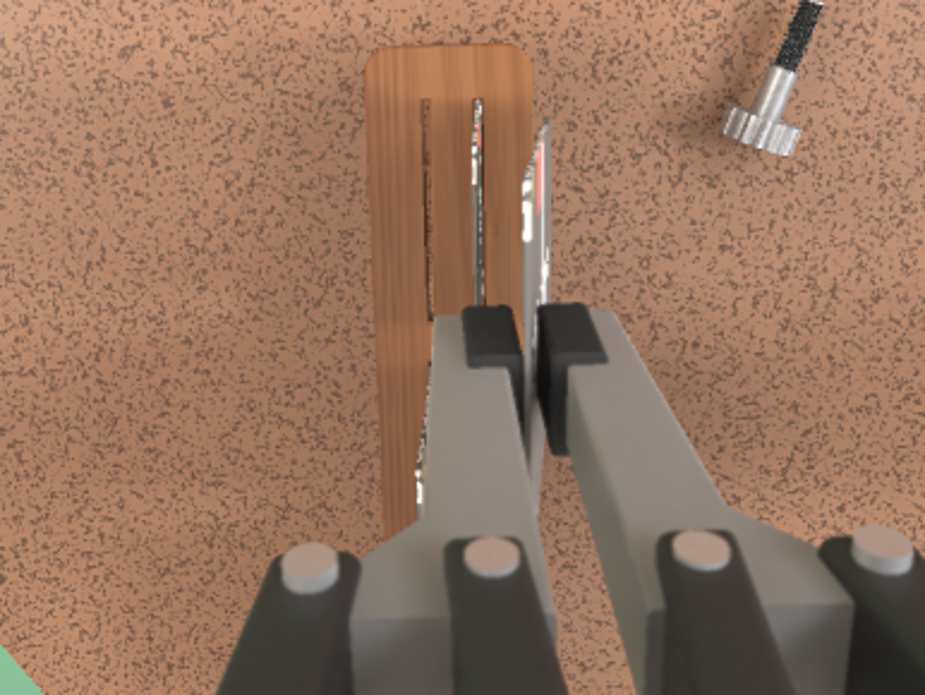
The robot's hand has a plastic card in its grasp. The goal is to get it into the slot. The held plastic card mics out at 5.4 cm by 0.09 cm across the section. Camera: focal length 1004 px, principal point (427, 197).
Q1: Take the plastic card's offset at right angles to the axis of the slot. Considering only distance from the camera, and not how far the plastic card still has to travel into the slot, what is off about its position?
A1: It is too close to the camera
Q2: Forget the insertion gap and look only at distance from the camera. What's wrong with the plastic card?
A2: Too close to the camera.
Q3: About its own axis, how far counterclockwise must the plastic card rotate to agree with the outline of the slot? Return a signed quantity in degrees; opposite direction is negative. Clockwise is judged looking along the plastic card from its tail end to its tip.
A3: 0
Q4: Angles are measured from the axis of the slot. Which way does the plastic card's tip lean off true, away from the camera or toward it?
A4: Away
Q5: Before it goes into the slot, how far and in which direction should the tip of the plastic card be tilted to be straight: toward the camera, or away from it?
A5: 5° toward the camera
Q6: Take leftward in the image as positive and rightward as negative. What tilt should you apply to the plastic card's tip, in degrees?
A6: 5°
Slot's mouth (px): (428, 214)
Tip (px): (548, 247)
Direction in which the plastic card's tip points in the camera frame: [0.15, -0.17, 0.97]
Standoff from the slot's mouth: 30.8 mm
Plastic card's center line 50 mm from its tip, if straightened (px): (566, 341)
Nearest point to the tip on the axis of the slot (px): (419, 254)
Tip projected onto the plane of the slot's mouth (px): (541, 208)
